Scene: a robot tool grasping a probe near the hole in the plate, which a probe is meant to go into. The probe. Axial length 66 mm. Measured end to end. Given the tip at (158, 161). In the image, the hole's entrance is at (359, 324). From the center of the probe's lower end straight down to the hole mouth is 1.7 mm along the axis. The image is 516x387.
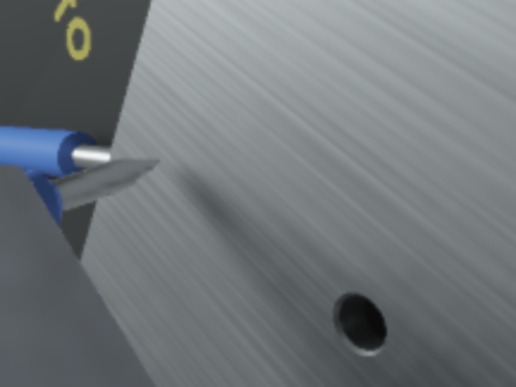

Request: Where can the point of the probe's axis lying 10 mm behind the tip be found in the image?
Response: (107, 179)
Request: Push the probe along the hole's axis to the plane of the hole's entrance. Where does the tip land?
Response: (167, 159)
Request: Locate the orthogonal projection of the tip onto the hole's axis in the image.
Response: (348, 327)
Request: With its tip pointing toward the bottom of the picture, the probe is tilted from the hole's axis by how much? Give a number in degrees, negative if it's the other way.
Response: -7
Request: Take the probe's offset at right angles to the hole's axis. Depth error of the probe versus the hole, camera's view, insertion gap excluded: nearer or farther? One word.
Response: farther
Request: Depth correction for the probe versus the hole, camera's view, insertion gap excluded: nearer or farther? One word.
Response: nearer
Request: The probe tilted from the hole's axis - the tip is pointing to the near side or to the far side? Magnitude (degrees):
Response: 3° to the far side
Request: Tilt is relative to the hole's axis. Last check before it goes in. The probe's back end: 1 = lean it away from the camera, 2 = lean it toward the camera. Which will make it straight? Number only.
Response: 1
